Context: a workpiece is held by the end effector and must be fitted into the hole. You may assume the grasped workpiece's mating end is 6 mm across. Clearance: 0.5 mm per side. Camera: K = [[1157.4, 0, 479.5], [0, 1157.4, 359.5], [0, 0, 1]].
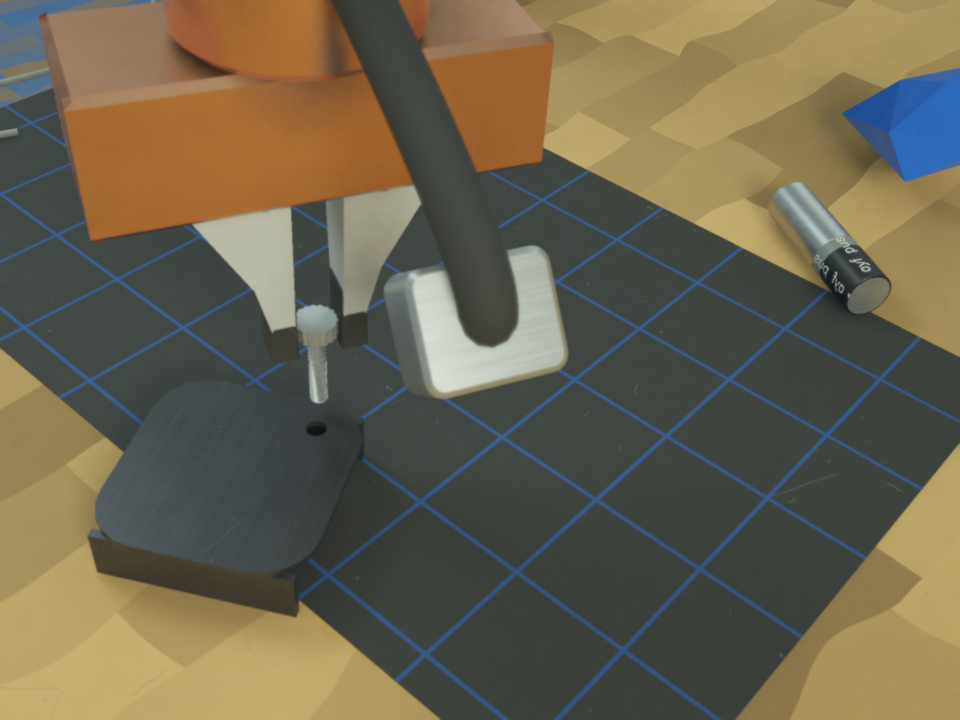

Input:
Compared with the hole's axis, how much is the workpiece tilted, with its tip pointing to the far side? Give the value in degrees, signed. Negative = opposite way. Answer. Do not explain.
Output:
0.0

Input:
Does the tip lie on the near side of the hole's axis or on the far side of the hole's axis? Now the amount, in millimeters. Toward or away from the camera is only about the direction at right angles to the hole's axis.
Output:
8.5 mm to the far side

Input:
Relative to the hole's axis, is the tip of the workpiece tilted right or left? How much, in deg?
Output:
0.0°

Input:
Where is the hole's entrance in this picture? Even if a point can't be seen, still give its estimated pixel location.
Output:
[316, 428]

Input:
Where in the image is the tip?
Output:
[319, 397]

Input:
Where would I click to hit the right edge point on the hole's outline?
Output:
[326, 427]

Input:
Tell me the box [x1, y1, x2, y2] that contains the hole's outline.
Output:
[305, 421, 326, 436]

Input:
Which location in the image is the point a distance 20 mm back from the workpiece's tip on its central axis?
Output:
[317, 353]

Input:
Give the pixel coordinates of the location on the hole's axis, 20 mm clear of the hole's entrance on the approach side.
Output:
[313, 385]

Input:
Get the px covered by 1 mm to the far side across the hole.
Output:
2.1

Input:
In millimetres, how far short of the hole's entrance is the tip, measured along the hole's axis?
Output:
6.2 mm

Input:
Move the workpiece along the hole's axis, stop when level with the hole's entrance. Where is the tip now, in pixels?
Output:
[319, 410]

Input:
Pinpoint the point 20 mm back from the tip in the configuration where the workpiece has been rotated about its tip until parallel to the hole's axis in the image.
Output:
[317, 353]

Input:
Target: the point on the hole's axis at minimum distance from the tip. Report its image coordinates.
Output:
[315, 415]
